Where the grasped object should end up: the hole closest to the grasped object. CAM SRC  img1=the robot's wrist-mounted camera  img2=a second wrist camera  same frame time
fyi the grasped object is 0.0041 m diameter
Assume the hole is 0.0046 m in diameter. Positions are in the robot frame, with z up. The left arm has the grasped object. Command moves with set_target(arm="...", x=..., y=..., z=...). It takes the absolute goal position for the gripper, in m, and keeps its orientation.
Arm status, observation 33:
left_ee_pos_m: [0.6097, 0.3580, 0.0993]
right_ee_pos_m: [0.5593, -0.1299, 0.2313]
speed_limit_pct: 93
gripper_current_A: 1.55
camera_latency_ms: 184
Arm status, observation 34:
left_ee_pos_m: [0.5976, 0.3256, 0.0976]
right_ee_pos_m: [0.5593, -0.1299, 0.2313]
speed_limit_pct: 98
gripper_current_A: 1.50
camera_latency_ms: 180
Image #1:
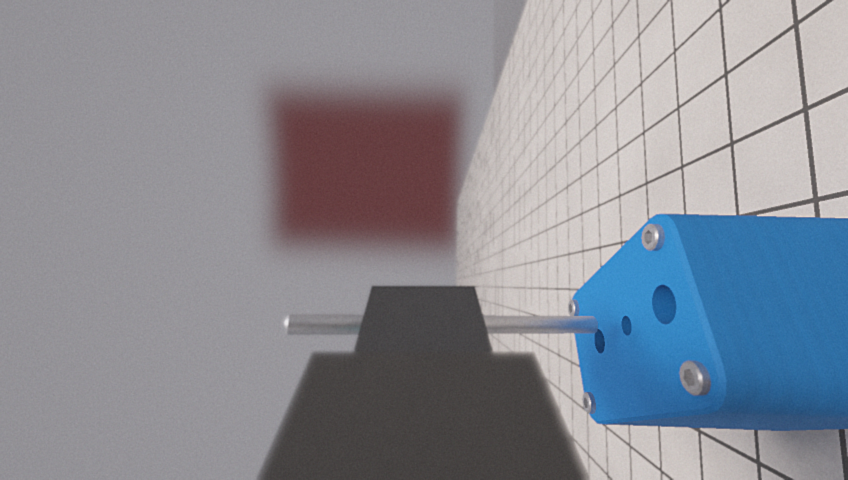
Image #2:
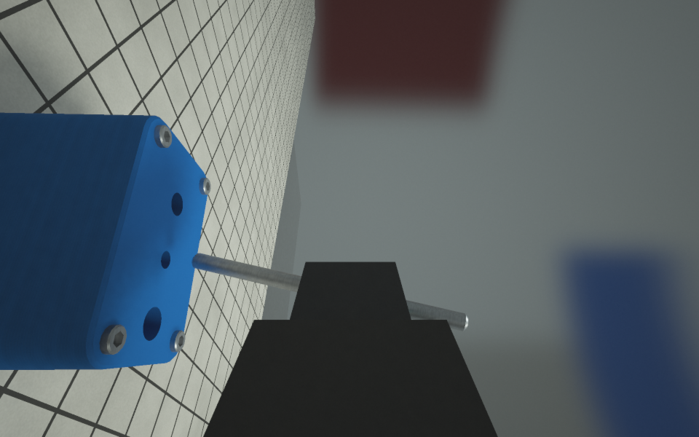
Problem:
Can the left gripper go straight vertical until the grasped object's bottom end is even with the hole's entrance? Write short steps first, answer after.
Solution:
Now at [0.5976, 0.3256, 0.0976]
Move by [0.0000, 0.0000, -0.0075]
x: 0.5976 + 0.0000 = 0.5976
y: 0.3256 + 0.0000 = 0.3256
z: 0.0976 - 0.0075 = 0.0901
Answer: set_target(arm="left", x=0.5976, y=0.3256, z=0.0901)
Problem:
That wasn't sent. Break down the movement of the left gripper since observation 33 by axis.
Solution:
[-0.0121, -0.0324, -0.0017]
